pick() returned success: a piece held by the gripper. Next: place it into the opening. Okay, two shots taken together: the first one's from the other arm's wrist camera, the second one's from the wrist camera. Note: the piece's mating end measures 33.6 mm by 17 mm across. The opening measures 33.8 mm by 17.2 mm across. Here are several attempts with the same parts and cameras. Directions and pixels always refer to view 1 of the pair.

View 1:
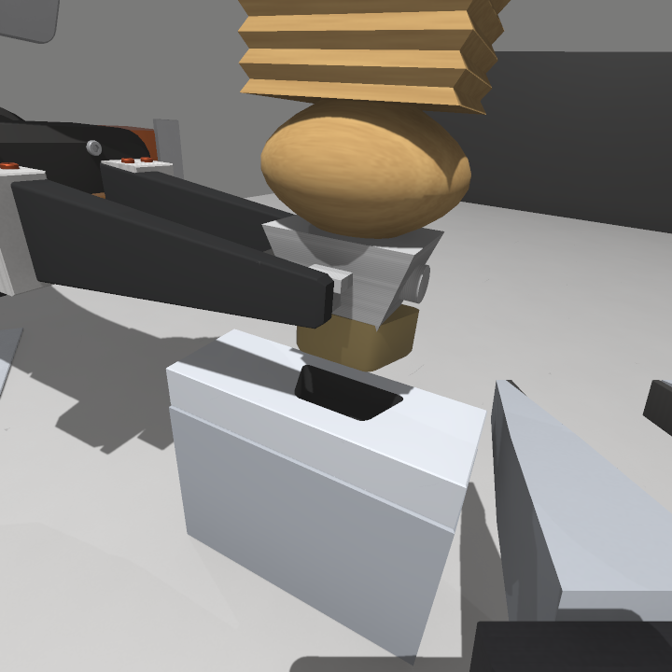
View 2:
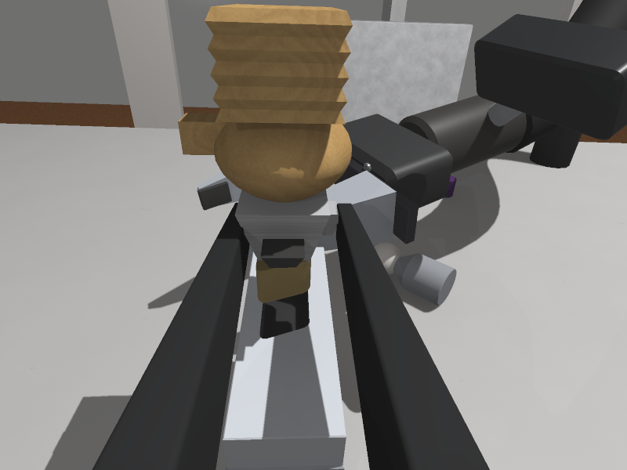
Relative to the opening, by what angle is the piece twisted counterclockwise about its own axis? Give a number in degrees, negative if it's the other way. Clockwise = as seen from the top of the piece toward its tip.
0.0
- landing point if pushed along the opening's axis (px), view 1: [340, 393]
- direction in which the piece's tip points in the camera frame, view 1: [-0.07, 0.88, 0.46]

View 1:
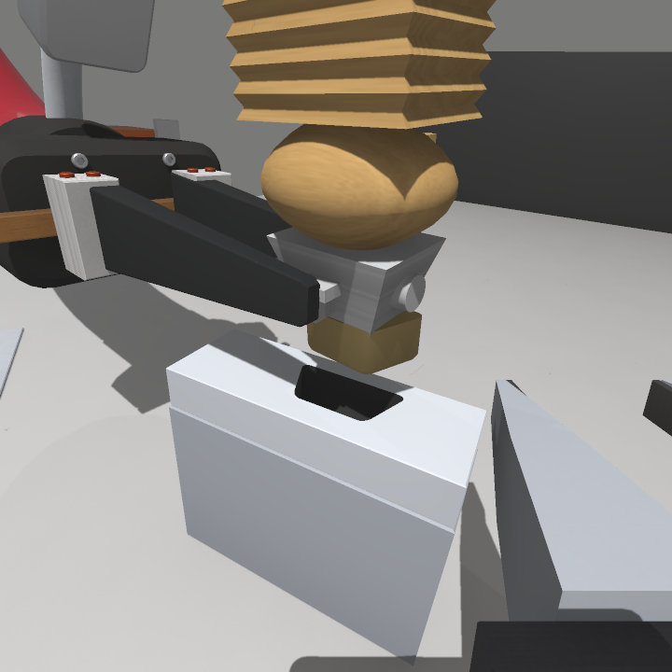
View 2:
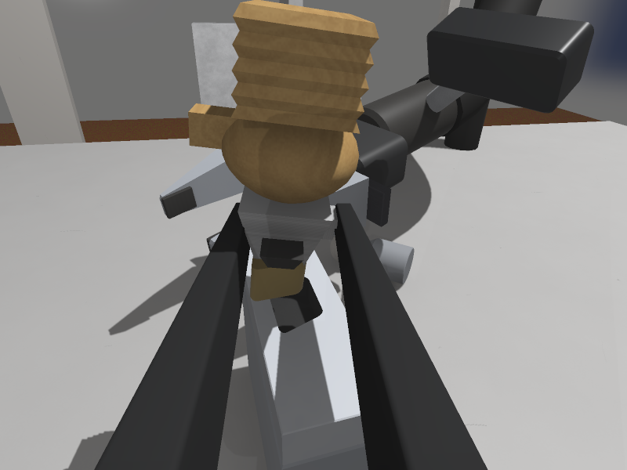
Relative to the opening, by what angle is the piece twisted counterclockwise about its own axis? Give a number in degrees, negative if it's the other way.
-13.7
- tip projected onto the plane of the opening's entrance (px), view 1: [349, 384]
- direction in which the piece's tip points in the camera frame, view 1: [0.02, 0.85, 0.52]
